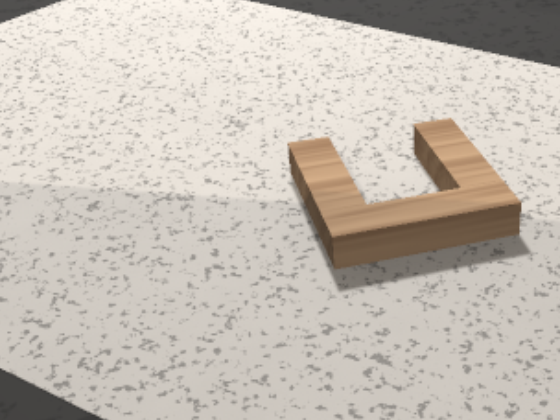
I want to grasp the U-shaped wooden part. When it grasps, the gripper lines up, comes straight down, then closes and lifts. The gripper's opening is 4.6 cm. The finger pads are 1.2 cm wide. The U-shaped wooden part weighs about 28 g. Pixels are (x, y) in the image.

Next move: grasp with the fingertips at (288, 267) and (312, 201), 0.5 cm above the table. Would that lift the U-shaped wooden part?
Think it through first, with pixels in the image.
Way in: a finger hits the U-shaped wooden part at (305, 180).
Answer: No.
